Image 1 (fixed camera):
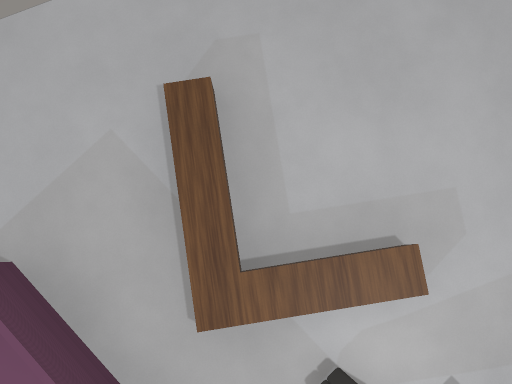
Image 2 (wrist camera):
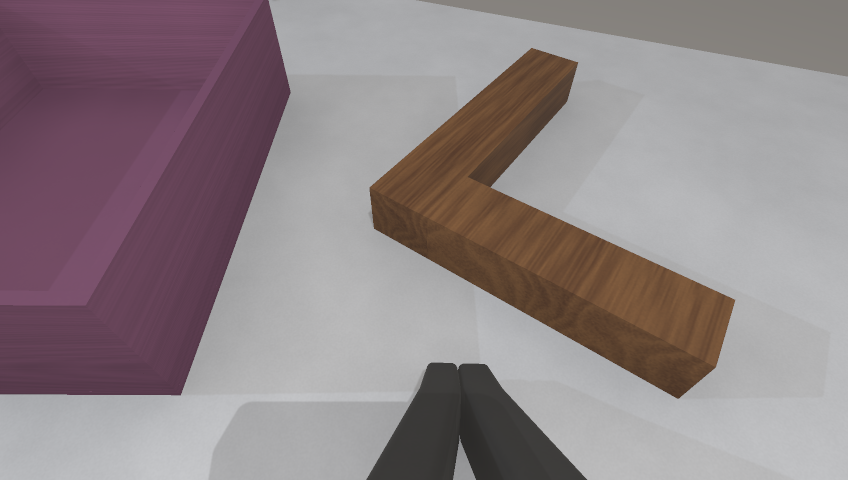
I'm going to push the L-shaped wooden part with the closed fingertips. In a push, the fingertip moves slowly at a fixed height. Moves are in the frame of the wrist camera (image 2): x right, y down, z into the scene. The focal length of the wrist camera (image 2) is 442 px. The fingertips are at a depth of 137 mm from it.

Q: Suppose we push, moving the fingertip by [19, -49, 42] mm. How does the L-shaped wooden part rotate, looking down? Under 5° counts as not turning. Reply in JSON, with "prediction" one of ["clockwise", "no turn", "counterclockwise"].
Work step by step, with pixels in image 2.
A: The push goes from [457, 391] to [496, 235].
In image 2, it goes mostly up.
The center of mass is at [513, 184]. Projected to the push's height, it's at [511, 192].
The push's line passes through the center of mass.
Pushing up, through the center of mass, slides it with almost no turn.
Answer: {"prediction": "no turn"}

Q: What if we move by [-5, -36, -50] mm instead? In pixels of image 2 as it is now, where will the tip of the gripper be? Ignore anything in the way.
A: [449, 293]

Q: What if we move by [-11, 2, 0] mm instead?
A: [420, 397]
